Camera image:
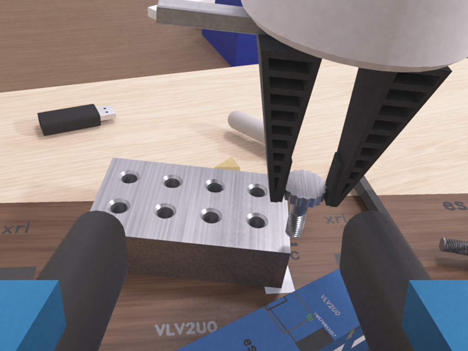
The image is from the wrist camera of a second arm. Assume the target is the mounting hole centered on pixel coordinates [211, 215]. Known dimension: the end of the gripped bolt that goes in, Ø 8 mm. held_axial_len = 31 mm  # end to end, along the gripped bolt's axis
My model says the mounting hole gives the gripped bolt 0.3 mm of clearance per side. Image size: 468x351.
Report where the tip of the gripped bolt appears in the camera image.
[293, 232]

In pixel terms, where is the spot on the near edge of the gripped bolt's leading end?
[292, 238]

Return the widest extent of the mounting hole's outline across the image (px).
17 px

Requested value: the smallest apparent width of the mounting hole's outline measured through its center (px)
12 px

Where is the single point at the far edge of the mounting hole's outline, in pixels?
[212, 209]

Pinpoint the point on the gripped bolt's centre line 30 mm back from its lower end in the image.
[304, 185]

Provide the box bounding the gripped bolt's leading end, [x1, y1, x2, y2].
[285, 226, 301, 238]

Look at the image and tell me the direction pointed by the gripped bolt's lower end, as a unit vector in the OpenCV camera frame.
[-0.07, 0.76, 0.65]

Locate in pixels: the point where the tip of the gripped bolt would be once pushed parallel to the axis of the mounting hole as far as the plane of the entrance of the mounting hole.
[289, 245]

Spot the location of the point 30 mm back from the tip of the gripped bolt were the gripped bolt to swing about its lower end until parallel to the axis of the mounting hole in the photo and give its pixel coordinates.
[305, 183]

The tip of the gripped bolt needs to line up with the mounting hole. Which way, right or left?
Left

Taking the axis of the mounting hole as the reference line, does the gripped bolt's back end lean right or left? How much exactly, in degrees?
Left, 1°

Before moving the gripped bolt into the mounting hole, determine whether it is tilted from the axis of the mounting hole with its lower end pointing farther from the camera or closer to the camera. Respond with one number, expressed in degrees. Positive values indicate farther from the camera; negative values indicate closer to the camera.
2

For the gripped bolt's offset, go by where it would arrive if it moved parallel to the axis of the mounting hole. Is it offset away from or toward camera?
Toward

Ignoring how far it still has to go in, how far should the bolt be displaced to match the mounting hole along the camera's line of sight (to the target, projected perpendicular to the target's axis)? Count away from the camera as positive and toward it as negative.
+11.0 mm

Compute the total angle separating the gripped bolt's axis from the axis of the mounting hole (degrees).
2°
